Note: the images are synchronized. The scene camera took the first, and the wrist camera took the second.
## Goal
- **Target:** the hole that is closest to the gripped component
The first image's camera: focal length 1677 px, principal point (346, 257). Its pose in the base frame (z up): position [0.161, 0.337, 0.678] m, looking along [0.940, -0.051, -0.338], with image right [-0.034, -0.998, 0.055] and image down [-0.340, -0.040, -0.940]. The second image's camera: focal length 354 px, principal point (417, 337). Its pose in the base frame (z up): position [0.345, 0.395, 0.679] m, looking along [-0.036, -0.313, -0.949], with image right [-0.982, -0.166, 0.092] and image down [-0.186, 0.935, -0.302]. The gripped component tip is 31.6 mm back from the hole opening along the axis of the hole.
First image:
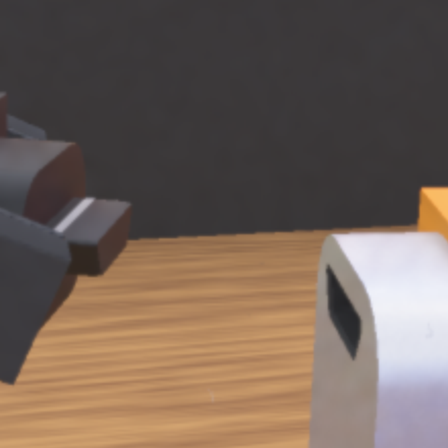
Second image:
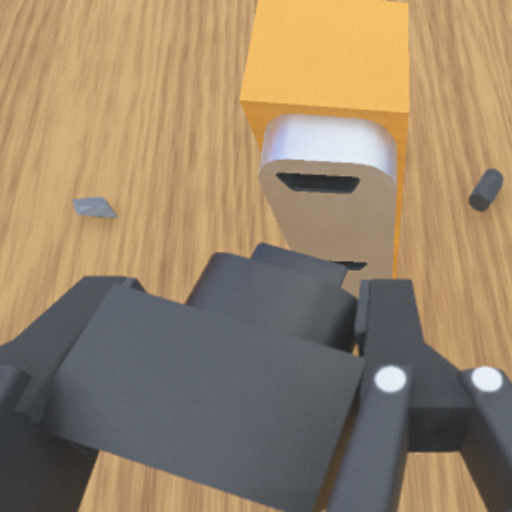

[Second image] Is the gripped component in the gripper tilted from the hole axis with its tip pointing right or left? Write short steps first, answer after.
Tip at (306, 260)
30 mm back along its center line: (249, 382)
If it were straight, that would be at (294, 389)
The difference has a component of 45.6 px left
At about 5.24 px/mm, that's 45.6 / 5.24 = 8.7 mm
Its rear end leans asin(8.7 / 30) = 17° that way, so its tip points right
Answer: Right
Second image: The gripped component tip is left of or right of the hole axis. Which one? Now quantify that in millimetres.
Left, 1.7 mm
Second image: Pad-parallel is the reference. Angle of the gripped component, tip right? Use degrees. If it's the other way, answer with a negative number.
17
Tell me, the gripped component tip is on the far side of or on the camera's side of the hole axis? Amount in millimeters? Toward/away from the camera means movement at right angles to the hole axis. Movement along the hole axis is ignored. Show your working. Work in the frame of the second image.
The second image: tip at (306, 260), hole at (320, 183)
The first image: tip at (115, 241), hole at (342, 313)
Let g be the gap along the axis, d the offset away from the second image's camera, and s the offset to the right in the second image
s ≈ -1.7 mm
In the second image it looks 16.8 mm out along the axis: 0.77 g + 0.64 d + 0.01 s = 16.8
In the first image it looks -10.5 mm across the axis (down is positive): 0.81 d + 0.58 s = -10.5
Solving: g = 31.6 mm, d = -11.7 mm
Answer: Camera's side, 11.7 mm
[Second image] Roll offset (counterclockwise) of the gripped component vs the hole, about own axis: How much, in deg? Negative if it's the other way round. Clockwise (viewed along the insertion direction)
4
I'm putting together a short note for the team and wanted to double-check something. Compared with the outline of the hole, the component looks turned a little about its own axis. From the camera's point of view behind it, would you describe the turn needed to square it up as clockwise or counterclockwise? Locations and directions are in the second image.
Clockwise
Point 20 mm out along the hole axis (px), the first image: (199, 318)
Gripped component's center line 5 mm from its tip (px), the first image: (77, 238)
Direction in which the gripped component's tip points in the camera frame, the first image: [0.99, 0.08, -0.07]
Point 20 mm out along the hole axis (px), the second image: (314, 244)
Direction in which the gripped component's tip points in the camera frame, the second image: [0.29, -0.91, 0.31]
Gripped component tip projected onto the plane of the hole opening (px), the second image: (316, 151)
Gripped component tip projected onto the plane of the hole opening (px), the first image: (348, 236)
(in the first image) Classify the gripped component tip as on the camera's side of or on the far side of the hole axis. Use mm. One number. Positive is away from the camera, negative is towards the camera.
-5.2
